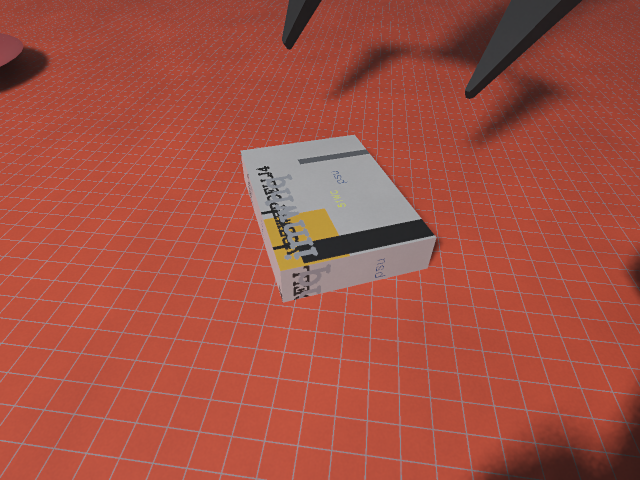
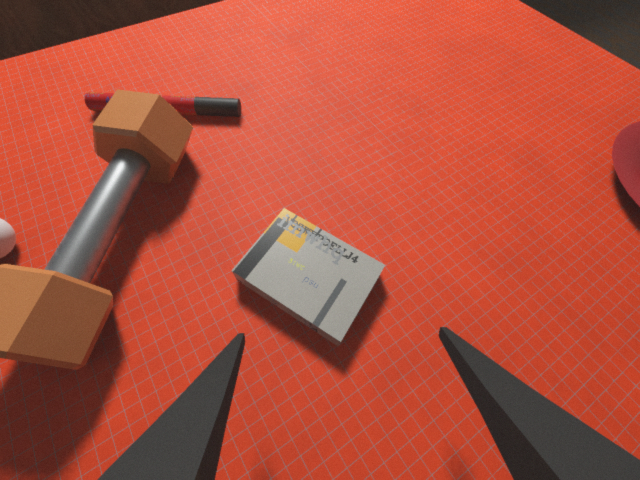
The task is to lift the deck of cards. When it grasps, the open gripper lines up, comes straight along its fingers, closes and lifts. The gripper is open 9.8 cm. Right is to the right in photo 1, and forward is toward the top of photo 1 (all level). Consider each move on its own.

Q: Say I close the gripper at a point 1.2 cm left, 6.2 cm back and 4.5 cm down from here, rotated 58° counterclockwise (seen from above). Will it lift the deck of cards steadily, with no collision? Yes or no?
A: Yes

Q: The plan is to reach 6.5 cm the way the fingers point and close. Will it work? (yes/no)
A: no

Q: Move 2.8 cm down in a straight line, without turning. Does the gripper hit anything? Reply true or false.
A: false
